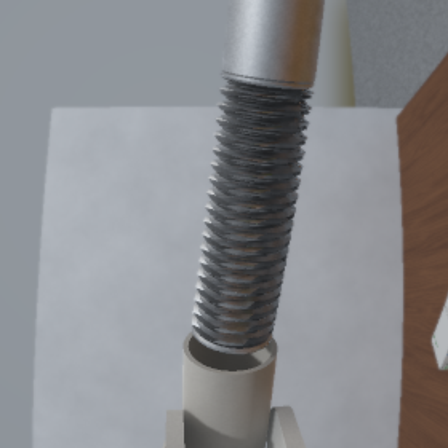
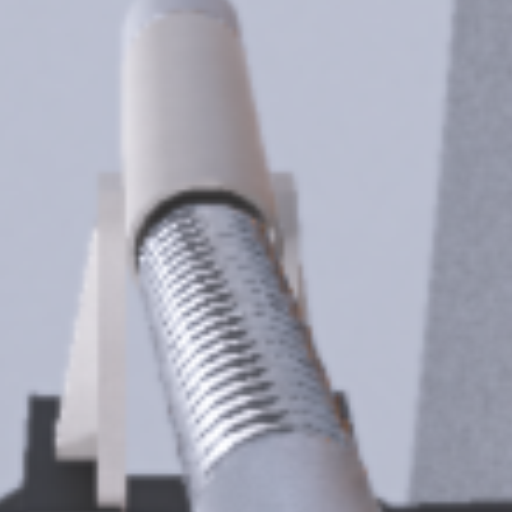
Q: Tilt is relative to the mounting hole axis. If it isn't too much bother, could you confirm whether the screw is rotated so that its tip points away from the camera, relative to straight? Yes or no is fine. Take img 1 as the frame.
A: No

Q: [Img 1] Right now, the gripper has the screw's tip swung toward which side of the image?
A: Left
